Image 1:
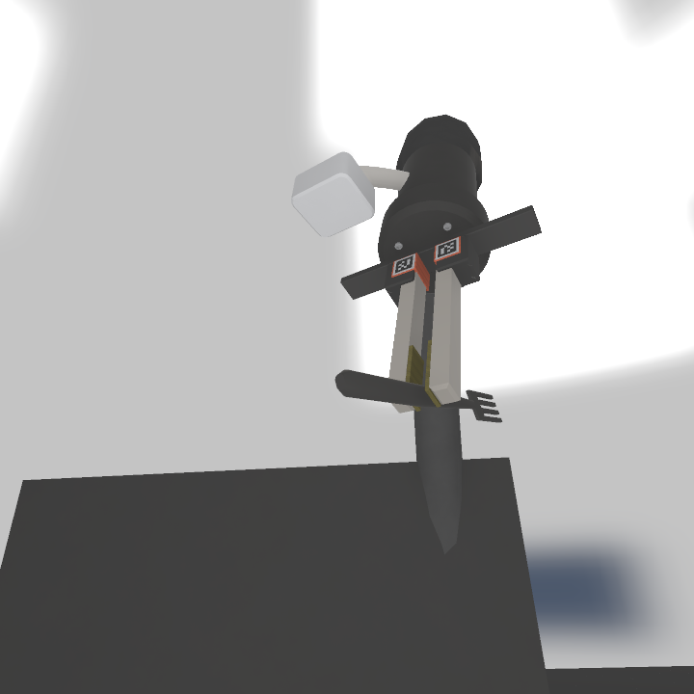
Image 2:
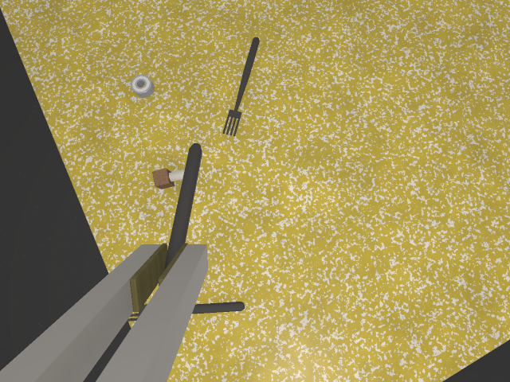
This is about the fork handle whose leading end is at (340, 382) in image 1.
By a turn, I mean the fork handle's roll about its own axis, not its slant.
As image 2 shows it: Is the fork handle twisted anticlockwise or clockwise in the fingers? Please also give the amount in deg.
Clockwise, 10 degrees
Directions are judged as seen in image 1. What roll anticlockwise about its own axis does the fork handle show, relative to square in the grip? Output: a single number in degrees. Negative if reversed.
10
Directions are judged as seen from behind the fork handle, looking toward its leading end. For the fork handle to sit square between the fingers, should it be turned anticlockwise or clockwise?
Anticlockwise
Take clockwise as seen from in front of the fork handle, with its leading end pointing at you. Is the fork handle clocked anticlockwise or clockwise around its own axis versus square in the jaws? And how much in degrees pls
Anticlockwise, 10 degrees
